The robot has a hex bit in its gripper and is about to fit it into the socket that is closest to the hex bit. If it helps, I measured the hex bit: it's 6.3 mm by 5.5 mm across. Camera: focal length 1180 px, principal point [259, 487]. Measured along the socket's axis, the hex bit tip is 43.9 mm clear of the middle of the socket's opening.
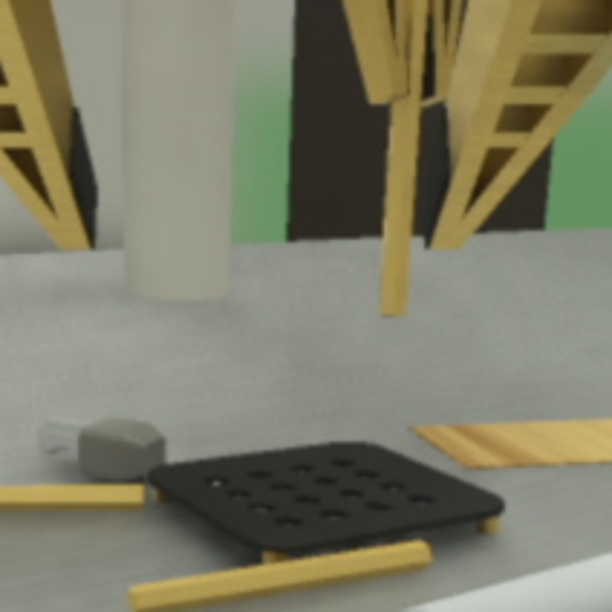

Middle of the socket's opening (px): [378, 505]
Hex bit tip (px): [391, 314]
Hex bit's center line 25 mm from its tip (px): [399, 197]
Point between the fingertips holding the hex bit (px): [409, 100]
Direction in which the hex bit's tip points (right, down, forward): [-0.03, 0.95, 0.30]
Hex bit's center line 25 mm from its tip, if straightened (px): [399, 197]
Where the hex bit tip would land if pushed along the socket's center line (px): [379, 505]
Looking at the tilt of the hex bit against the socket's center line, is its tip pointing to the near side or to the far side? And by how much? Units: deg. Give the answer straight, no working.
0 degrees
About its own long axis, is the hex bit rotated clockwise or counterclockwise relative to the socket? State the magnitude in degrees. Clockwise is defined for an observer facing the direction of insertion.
Hard to tell from this view: probably between 10 degrees clockwise and 36 degrees counterclockwise. I'd look again from closer, or from another side.
